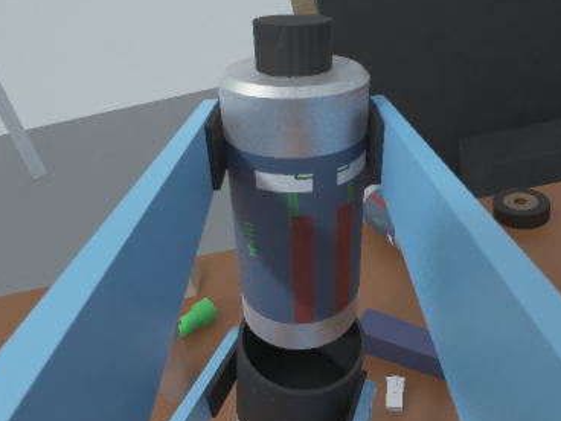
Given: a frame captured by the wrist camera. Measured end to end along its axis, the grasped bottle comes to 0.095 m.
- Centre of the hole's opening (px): (302, 334)
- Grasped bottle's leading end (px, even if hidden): (301, 304)
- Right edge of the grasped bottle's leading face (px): (352, 305)
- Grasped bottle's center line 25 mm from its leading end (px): (299, 246)
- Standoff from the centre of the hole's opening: 10.4 mm
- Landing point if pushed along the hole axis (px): (299, 326)
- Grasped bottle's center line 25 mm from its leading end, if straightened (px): (307, 245)
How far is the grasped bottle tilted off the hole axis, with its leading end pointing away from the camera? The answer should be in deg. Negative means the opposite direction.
1
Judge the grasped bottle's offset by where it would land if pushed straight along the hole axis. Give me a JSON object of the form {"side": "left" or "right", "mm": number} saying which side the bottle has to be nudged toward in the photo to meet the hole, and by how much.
{"side": "right", "mm": 1.5}
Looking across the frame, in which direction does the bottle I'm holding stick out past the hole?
To the left.
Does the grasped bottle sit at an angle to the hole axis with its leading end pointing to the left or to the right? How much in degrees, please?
6° right
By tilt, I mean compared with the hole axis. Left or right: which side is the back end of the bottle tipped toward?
Left
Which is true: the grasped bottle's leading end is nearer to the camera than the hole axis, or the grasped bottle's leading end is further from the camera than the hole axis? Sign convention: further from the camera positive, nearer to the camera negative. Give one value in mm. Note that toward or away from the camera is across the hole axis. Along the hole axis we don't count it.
3.3
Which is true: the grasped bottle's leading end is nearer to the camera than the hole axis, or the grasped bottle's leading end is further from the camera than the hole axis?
Further
